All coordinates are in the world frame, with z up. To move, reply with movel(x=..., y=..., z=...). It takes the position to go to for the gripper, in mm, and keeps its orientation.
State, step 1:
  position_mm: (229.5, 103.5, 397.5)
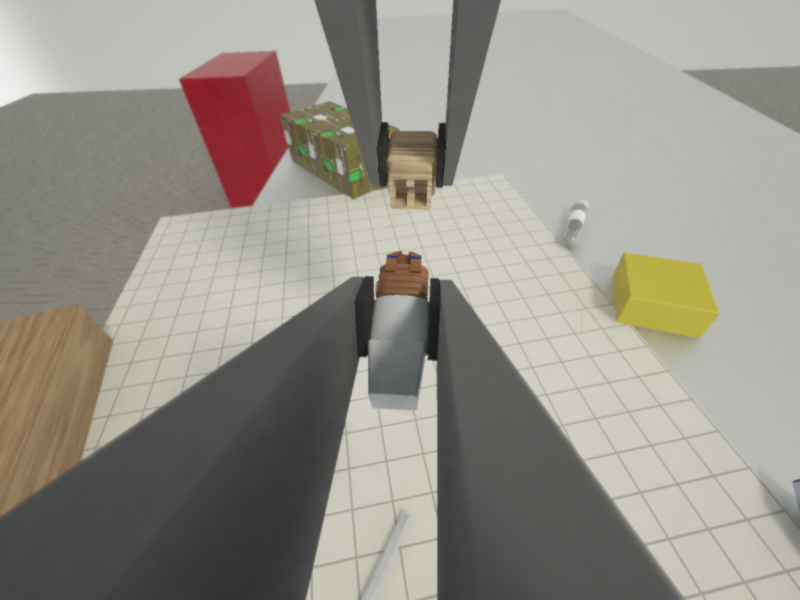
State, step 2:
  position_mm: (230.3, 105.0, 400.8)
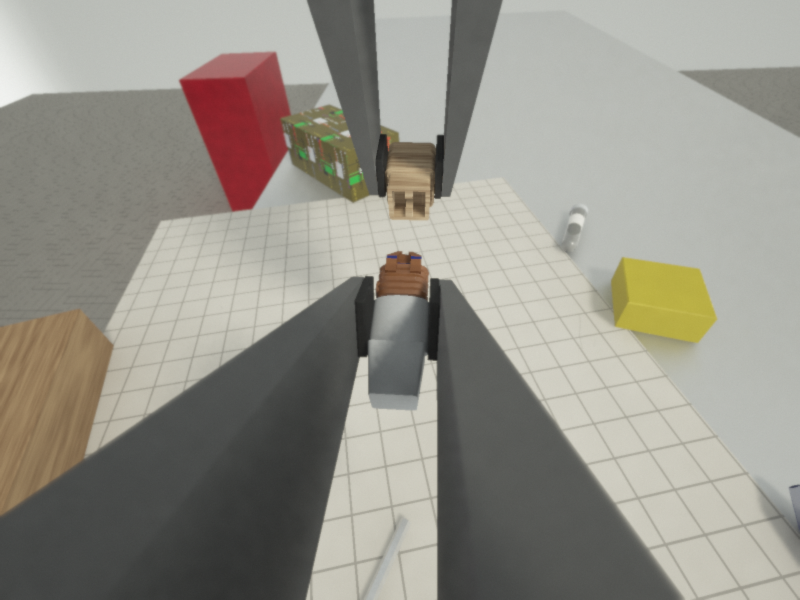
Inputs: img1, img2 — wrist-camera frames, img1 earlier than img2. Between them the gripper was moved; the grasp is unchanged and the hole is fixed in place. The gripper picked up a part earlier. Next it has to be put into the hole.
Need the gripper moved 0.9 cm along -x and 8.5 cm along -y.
movel(x=221.3, y=20.0, z=400.8)
